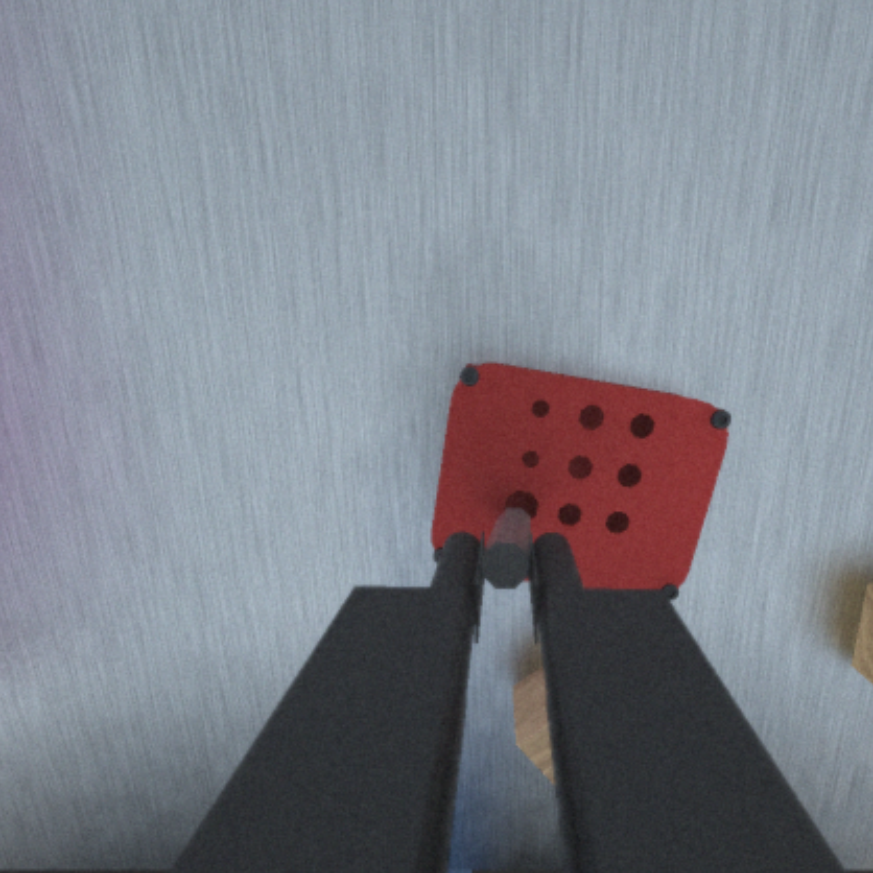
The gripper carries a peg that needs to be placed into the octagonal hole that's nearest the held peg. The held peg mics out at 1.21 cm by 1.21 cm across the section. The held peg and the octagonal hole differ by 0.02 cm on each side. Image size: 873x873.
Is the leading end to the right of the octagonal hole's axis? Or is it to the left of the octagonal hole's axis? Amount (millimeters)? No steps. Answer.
left, 4 mm
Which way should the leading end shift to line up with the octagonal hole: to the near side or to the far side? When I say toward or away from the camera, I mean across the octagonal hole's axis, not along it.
near side
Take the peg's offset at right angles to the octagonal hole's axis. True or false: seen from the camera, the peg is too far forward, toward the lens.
False
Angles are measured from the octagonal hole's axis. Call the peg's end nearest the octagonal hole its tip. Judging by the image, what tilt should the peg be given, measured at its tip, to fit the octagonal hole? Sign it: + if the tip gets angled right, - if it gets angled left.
-3°
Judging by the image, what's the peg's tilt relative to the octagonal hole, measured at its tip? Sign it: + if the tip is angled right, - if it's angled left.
3°
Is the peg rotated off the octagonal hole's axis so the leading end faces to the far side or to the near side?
far side
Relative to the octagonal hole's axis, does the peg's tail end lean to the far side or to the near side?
near side
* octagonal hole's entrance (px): [521, 507]
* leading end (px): [514, 524]
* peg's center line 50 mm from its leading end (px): [507, 556]
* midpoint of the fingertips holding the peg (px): [506, 555]
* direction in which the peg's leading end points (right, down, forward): [0.09, -0.12, 0.99]
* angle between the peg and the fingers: 9°
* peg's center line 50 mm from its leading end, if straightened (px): [522, 584]
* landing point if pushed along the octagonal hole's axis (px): [513, 518]
